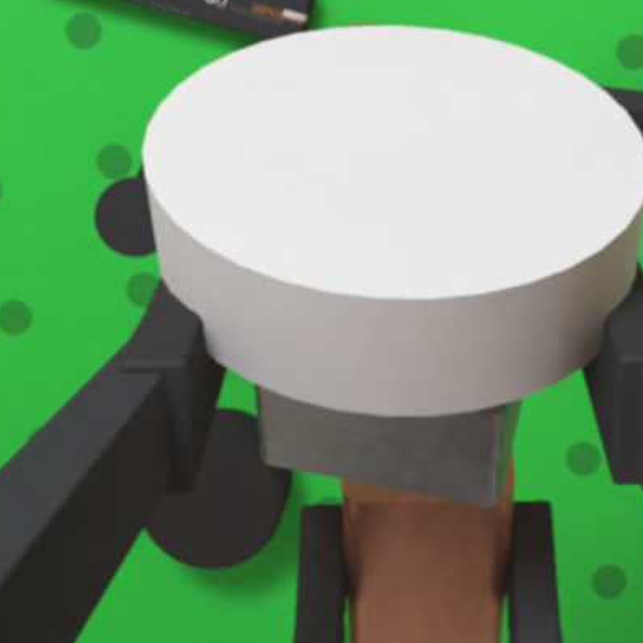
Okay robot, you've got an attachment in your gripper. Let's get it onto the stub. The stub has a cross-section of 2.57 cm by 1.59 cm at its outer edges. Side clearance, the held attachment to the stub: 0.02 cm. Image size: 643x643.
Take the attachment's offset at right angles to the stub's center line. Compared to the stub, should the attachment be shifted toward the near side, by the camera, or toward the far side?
Toward the far side, 7.1 mm.

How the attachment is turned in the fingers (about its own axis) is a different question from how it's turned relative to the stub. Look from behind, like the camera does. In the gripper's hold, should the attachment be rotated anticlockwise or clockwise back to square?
It should be rotated anticlockwise by 14 degrees.

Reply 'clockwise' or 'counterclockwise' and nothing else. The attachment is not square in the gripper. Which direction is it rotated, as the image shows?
clockwise

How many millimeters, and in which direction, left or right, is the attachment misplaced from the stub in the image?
4.3 mm, left

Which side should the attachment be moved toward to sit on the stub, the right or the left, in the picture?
right

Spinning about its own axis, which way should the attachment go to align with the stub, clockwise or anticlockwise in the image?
It should go anticlockwise.

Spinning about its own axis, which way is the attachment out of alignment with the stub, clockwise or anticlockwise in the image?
It's out clockwise.
